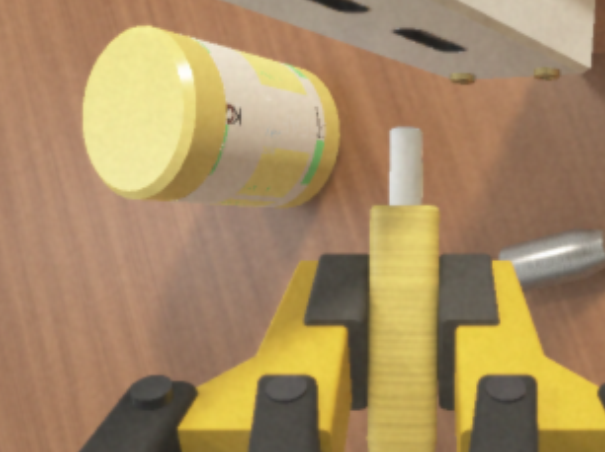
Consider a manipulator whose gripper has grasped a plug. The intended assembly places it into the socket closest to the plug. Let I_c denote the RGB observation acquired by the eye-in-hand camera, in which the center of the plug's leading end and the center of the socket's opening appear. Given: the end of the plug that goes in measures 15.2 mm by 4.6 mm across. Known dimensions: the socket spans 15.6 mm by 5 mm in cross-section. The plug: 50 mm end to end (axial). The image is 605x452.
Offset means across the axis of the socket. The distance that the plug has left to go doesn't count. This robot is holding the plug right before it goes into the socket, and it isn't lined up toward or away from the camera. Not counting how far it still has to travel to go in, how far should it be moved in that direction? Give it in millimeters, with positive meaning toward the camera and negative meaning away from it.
+3.6 mm
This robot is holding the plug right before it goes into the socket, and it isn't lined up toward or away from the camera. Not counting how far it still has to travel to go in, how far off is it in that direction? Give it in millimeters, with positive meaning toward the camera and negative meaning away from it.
-3.6 mm
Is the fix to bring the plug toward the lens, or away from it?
Toward the lens, 3.6 mm.
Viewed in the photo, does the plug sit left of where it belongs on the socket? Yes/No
Yes
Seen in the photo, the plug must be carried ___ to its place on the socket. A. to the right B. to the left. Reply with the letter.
A
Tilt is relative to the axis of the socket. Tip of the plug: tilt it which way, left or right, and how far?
2° to the right
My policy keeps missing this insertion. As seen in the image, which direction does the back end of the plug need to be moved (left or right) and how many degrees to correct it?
Left, 2 degrees
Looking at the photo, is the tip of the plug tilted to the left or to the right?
To the left.
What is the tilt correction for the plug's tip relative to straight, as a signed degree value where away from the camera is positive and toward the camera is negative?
-5°
